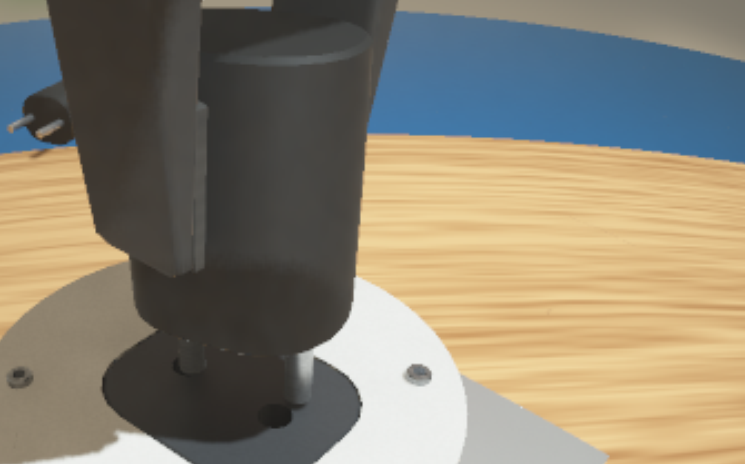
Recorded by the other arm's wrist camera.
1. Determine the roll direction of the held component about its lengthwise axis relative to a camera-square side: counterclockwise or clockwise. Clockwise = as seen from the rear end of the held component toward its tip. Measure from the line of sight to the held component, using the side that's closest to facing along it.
clockwise
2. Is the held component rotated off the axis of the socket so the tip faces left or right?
right
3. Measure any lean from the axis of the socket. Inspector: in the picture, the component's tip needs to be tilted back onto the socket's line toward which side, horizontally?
Left
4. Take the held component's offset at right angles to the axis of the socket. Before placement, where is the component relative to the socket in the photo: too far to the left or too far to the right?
It's too far to the right.
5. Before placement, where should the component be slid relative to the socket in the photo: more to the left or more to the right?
It should be slid more to the left.
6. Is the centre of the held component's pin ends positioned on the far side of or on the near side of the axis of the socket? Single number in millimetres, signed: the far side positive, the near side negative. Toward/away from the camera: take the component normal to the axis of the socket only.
1
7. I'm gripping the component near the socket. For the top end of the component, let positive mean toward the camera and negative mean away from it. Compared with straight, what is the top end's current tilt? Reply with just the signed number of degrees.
-2
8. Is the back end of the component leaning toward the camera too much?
No
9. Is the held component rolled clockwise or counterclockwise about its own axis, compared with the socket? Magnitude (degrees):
counterclockwise, 17 deg
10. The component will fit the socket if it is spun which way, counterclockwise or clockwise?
clockwise
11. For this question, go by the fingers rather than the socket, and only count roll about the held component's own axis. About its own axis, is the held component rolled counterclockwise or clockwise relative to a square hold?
counterclockwise
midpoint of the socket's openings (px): [230, 389]
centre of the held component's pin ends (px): [243, 382]
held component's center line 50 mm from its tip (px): [240, 88]
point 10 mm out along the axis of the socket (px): [230, 341]
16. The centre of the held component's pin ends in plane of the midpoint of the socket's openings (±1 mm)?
yes
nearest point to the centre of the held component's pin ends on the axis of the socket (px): [230, 386]
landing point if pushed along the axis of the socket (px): [243, 385]
